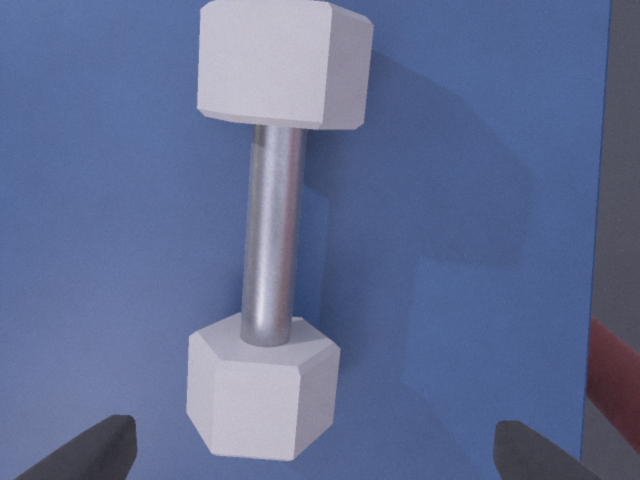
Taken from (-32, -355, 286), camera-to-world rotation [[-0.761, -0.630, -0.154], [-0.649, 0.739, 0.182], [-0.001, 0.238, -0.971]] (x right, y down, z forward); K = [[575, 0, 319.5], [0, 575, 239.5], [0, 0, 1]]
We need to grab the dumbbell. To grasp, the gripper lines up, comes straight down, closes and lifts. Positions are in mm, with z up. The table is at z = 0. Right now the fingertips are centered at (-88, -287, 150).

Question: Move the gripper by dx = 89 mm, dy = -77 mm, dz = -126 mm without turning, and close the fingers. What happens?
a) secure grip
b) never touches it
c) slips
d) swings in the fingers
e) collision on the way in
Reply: d
